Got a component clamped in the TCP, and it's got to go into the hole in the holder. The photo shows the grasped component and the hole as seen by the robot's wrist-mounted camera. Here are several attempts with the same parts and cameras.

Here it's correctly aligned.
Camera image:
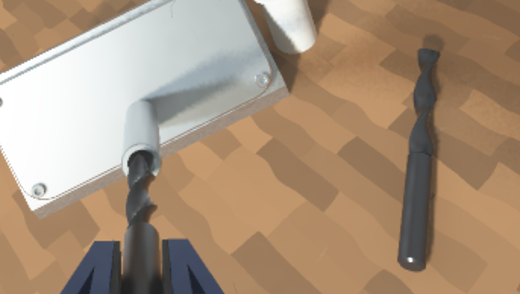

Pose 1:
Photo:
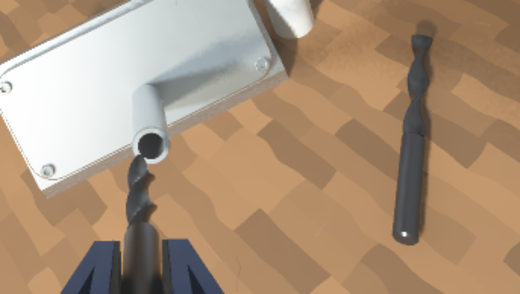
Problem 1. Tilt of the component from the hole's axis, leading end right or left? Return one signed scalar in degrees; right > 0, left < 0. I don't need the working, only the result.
1
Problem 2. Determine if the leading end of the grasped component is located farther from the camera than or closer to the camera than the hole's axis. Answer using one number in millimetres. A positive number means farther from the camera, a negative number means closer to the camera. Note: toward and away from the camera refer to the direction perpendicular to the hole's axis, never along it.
1.5
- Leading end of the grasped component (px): (141,167)
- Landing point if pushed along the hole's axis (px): (140,151)
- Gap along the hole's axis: 11.7 mm

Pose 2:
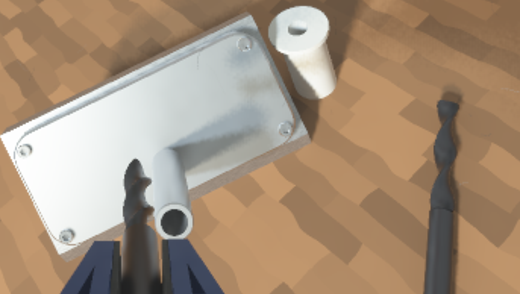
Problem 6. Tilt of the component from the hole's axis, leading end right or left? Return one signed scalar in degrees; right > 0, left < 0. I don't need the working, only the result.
-1
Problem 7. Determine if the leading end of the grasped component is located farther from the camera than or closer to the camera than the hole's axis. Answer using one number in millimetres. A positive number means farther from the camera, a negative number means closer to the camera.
-18.5
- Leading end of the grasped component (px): (137,171)
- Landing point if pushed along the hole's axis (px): (137,161)
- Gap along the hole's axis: 7.9 mm

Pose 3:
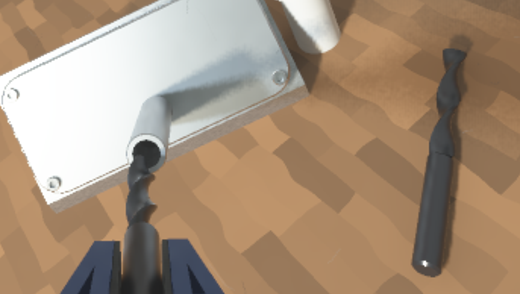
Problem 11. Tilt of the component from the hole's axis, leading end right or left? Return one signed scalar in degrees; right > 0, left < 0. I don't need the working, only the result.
-5
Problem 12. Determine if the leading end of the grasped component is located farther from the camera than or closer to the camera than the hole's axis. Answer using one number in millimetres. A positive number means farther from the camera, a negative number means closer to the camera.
3.3
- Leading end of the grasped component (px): (141,167)
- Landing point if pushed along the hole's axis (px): (142,165)
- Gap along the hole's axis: 1.8 mm

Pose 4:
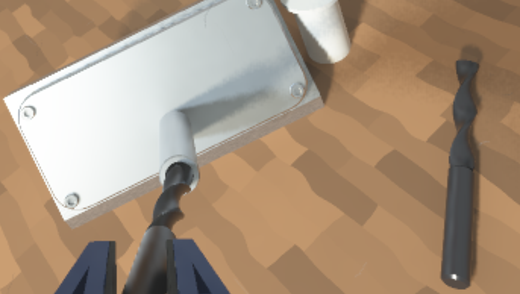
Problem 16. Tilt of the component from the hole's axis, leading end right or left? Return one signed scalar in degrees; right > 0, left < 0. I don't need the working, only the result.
7
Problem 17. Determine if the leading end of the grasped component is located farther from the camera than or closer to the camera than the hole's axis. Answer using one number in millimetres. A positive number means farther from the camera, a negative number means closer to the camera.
-0.1
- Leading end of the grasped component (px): (179,178)
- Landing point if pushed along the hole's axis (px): (179,175)
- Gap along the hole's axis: 2.0 mm

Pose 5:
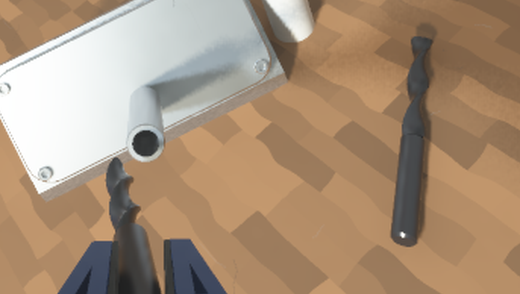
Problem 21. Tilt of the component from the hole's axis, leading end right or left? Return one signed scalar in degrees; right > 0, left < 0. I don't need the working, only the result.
-6
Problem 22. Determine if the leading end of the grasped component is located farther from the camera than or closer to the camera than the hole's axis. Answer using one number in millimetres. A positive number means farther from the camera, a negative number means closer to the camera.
4.0
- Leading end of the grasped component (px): (118,170)
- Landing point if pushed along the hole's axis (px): (119,156)
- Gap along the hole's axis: 11.3 mm
